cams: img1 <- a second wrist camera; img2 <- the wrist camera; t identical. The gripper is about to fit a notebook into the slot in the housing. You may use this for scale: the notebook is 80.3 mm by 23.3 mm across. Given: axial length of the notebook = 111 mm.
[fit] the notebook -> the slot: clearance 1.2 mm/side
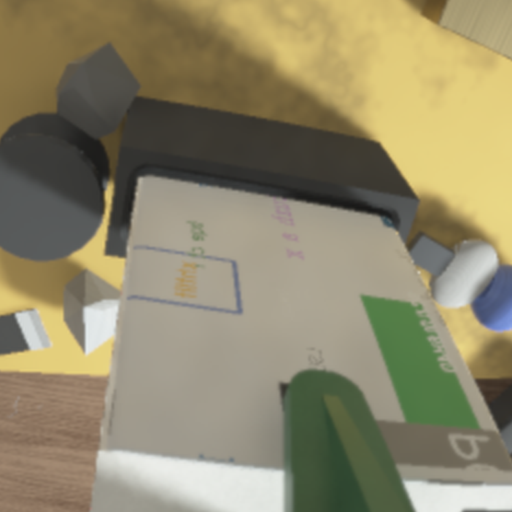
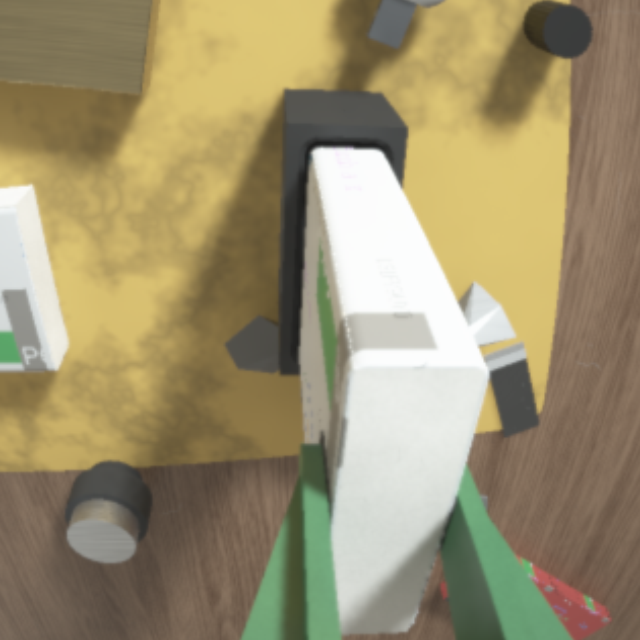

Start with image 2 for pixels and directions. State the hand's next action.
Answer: It's lined up and straight, so slide it straight in.
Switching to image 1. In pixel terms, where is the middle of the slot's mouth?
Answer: (262, 227)
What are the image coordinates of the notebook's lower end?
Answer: (262, 230)
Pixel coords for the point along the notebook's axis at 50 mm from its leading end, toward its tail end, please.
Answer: (281, 324)
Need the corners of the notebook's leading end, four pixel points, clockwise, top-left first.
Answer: (139, 175), (393, 219), (372, 280), (129, 240)
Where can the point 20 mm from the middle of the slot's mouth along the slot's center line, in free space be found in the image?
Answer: (269, 259)
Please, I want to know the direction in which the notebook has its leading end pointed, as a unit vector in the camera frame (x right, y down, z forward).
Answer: [0.01, -0.50, 0.87]
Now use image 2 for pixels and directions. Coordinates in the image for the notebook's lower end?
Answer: (339, 265)
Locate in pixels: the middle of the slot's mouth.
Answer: (339, 262)
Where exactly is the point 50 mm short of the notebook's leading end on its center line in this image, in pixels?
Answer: (356, 351)
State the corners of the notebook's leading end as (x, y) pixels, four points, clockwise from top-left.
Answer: (311, 148), (384, 150), (361, 363), (300, 362)
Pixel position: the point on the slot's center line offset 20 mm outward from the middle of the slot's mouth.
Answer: (345, 292)
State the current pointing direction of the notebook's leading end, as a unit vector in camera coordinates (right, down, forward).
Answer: [0.01, -0.50, 0.87]
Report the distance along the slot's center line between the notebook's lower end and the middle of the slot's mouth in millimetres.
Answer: 1.6 mm
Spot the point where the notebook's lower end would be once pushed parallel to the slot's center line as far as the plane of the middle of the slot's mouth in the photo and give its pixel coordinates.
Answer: (339, 262)
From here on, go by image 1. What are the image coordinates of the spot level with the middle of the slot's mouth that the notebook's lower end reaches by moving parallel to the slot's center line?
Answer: (262, 227)
